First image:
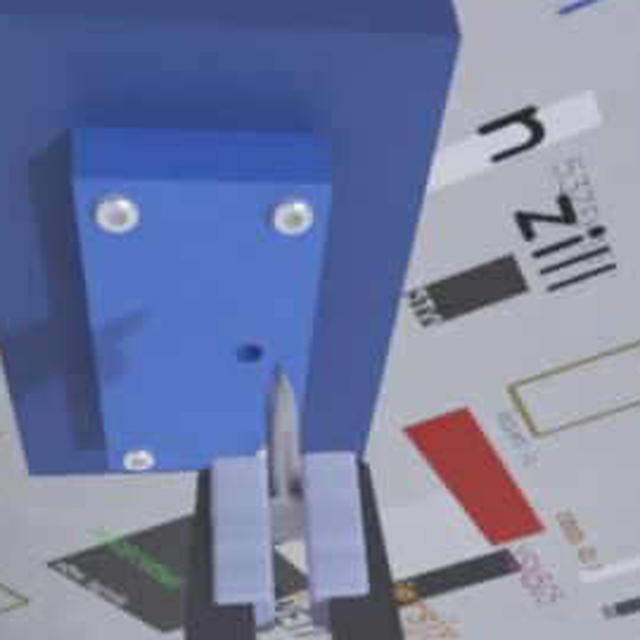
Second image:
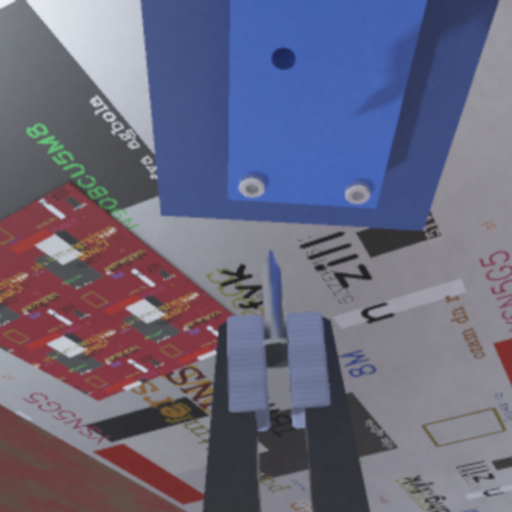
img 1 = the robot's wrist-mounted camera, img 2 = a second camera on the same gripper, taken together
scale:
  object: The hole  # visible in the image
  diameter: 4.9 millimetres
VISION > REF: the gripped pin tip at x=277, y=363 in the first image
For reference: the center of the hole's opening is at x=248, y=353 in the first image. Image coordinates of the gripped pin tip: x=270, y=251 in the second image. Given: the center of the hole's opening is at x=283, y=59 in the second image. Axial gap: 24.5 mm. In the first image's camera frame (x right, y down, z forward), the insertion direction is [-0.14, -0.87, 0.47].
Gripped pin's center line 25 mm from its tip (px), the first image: x=286, y=515
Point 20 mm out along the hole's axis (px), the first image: x=257, y=451
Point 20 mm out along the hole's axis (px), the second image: x=285, y=126
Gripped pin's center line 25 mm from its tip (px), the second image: x=276, y=351
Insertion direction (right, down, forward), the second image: [-0.07, -0.84, 0.54]
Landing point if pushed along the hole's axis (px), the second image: x=269, y=170
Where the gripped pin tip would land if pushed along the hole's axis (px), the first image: x=263, y=233
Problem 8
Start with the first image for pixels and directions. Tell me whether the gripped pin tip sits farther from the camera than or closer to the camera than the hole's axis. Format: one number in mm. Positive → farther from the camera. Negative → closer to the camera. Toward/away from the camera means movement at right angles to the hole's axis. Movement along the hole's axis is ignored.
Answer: -28
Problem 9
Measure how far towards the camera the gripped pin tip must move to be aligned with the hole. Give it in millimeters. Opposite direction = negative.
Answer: -28
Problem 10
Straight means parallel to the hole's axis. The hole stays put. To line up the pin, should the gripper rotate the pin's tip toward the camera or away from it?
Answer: Rotate the tip 2° toward the camera.
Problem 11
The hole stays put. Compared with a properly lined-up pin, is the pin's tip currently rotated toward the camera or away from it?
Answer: The tip is rotated 2° away from the camera.
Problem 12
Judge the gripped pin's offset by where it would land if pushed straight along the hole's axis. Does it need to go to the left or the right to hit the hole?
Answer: left
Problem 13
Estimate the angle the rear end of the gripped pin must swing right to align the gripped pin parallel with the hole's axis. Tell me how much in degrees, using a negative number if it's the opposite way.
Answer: 2
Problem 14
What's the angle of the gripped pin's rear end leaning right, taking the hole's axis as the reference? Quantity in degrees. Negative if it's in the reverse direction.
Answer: -2
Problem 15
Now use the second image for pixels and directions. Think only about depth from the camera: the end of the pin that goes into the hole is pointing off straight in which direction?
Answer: Toward the camera
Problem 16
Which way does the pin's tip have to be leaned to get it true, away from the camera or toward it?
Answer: Away
